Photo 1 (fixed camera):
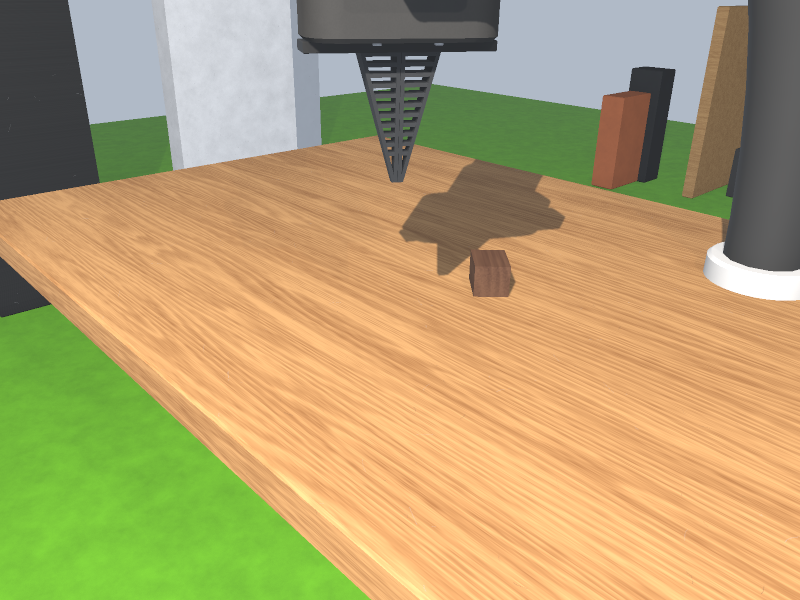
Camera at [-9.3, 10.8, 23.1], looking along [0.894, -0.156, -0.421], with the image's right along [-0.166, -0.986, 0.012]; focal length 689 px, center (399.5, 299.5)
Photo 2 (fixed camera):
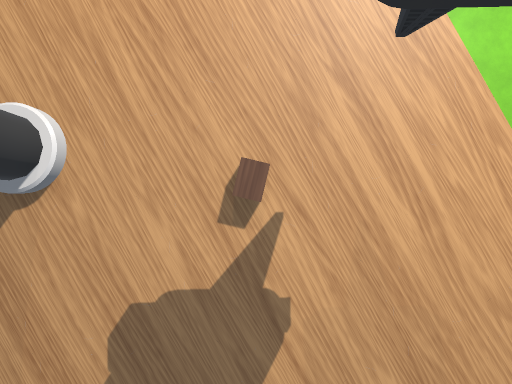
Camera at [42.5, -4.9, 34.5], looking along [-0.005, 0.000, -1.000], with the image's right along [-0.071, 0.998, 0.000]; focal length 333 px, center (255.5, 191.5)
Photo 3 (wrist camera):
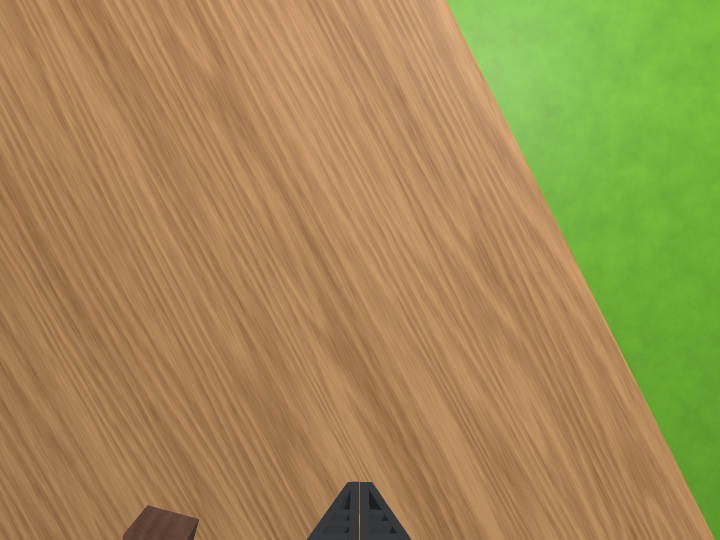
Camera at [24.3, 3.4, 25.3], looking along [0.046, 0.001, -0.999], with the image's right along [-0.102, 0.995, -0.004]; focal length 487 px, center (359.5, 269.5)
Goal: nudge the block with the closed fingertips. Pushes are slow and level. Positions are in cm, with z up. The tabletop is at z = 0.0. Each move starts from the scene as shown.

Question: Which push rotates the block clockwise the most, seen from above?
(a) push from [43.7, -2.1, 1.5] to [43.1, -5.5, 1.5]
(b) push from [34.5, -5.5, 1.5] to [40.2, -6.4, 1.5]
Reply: (a)

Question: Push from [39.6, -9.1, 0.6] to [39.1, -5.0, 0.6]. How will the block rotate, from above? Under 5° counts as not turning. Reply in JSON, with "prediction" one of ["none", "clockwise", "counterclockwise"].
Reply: {"prediction": "clockwise"}

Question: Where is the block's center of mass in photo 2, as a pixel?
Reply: [251, 180]
